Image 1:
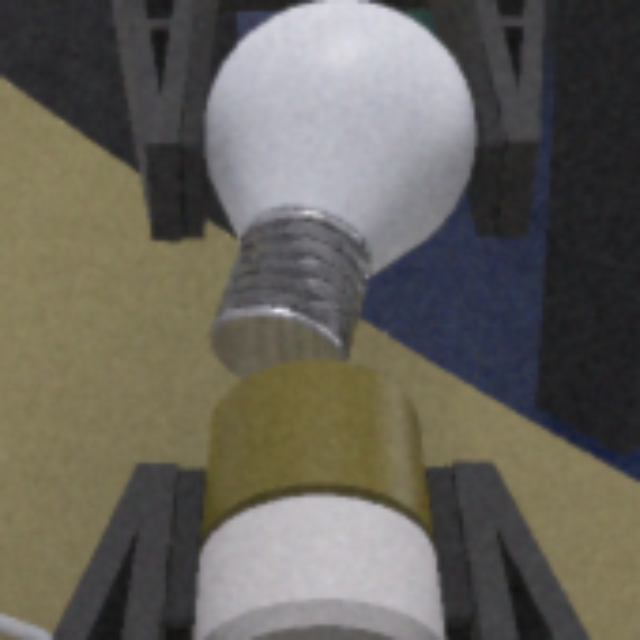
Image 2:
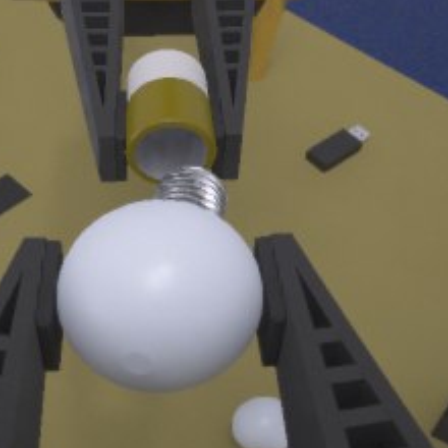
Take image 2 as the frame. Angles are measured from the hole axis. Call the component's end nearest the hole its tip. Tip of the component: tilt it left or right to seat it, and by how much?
Left by 12°
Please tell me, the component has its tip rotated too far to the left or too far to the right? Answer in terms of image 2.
Too far to the right.
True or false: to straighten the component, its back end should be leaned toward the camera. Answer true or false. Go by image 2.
false
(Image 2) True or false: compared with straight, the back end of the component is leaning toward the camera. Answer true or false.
true
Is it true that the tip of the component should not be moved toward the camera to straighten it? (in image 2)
No
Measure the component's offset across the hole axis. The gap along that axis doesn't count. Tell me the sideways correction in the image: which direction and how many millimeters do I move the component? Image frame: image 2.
Left, 2.9 mm
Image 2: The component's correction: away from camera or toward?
Toward the camera.
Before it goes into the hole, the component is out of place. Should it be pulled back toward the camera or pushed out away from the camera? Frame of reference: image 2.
Pulled back
